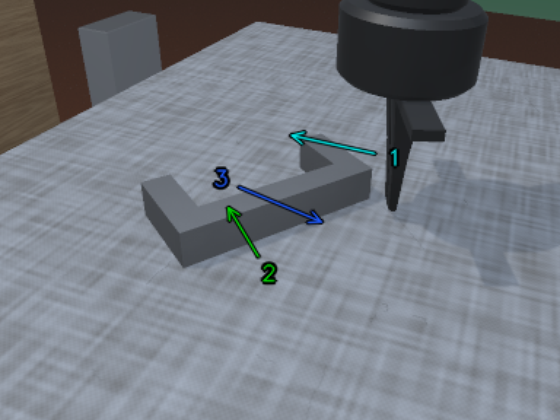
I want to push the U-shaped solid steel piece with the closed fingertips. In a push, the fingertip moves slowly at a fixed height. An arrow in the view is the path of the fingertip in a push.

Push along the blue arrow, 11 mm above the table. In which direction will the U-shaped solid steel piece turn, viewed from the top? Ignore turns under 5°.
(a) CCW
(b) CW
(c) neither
a
